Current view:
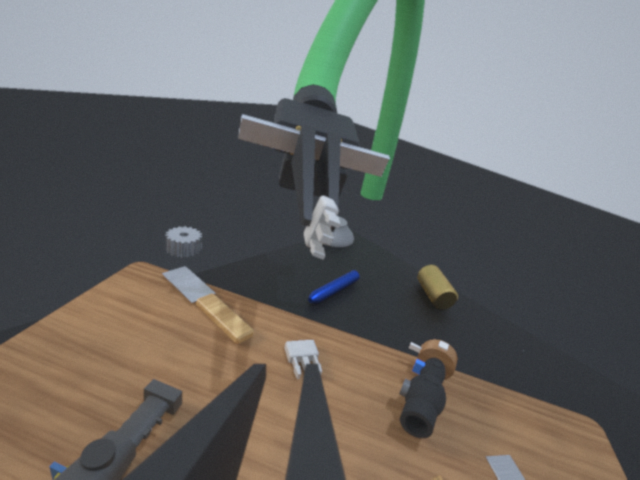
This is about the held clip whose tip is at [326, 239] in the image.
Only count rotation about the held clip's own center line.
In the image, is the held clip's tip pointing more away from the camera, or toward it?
toward

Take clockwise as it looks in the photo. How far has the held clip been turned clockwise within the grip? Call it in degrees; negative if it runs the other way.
9

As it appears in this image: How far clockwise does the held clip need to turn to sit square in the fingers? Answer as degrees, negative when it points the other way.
-9

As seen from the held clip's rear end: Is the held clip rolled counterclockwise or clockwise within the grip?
counterclockwise

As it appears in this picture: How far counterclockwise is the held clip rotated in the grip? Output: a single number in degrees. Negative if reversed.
-9
